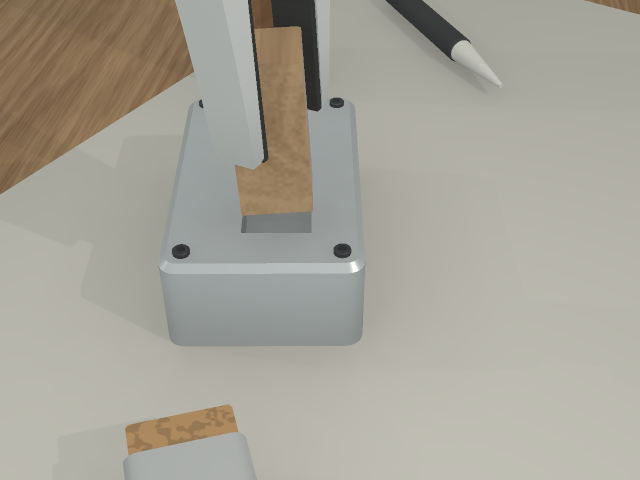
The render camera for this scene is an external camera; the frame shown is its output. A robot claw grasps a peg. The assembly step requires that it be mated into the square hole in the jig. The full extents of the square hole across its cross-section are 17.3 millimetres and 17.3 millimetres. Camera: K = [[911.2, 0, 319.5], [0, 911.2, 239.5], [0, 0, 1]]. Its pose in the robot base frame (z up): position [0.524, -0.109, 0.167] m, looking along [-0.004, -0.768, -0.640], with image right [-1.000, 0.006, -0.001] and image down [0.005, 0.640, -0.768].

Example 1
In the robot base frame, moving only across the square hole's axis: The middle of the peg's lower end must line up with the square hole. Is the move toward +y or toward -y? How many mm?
-y, 3.3 mm
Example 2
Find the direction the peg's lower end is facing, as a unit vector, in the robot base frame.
[-0.06, 0.02, -1.00]
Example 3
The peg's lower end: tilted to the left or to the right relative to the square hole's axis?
right
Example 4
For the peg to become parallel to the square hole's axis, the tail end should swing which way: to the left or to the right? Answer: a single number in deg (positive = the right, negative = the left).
3.2
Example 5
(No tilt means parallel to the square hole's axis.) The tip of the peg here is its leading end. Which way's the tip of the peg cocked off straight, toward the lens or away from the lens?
Toward
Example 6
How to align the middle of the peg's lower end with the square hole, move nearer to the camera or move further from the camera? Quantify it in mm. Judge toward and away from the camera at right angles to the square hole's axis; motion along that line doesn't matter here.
further, 3.4 mm
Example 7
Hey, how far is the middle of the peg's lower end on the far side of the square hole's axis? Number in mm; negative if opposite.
-3.4
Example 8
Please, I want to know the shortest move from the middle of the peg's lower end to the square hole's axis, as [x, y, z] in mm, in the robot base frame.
[0.5, -3.3, 0.0]
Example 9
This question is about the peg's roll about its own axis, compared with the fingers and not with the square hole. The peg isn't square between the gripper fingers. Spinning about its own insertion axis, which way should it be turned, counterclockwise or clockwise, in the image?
clockwise
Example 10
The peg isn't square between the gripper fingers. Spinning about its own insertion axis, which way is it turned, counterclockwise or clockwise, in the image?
counterclockwise
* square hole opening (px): [277, 211]
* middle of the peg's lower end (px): [277, 192]
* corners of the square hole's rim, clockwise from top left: [244, 190], [311, 190], [311, 232], [240, 233]
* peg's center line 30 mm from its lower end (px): [266, 82]
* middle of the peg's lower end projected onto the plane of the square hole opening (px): [279, 219]
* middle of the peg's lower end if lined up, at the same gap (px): [276, 184]
